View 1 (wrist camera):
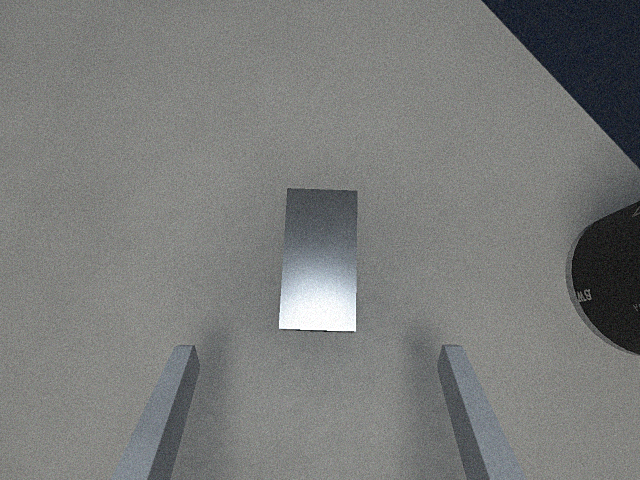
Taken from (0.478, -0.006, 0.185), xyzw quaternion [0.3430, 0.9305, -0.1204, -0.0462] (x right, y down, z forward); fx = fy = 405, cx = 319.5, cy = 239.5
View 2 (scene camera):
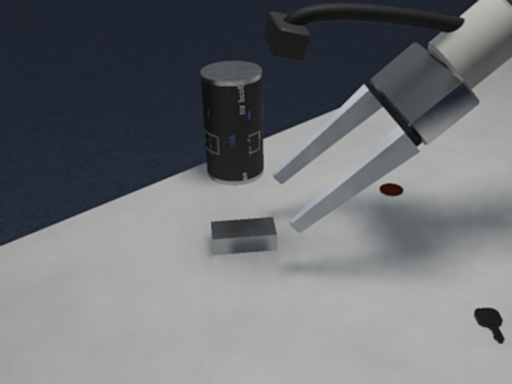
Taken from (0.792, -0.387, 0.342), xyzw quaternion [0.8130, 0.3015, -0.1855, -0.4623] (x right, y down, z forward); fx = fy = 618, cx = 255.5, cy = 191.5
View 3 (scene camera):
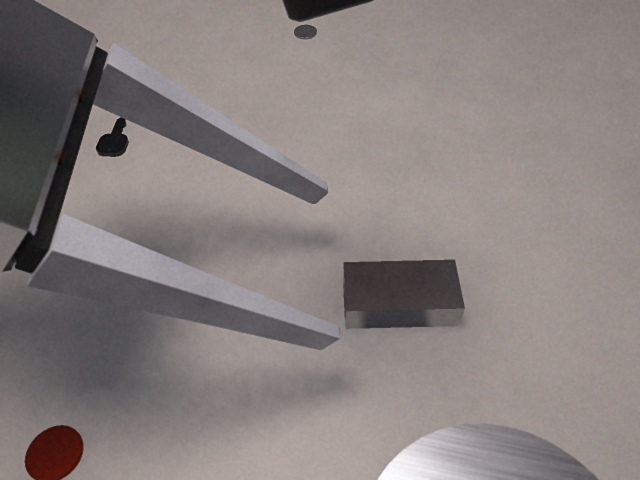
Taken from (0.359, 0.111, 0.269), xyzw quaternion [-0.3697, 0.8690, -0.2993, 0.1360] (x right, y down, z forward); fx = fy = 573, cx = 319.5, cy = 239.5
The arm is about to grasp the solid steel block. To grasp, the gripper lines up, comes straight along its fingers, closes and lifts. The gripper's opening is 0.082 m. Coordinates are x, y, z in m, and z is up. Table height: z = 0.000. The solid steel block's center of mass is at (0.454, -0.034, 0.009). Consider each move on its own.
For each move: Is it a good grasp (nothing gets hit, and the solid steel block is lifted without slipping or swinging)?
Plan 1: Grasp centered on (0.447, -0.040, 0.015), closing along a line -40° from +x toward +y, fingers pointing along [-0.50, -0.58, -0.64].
Yes.
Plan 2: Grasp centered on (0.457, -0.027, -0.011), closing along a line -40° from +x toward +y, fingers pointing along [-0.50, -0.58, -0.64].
No.
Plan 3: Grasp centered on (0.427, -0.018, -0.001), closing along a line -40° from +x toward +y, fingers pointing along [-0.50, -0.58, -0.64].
No.
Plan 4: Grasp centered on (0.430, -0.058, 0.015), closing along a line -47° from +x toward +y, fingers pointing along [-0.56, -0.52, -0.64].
Yes.
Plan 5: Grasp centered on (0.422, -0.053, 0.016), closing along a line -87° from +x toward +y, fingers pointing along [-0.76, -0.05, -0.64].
No.
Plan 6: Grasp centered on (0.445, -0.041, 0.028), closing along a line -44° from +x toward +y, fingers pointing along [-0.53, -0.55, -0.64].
No.
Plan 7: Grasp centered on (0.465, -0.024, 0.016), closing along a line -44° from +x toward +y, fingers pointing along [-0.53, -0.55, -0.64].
Yes.
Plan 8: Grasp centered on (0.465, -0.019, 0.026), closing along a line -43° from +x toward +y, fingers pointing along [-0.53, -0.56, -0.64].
No.
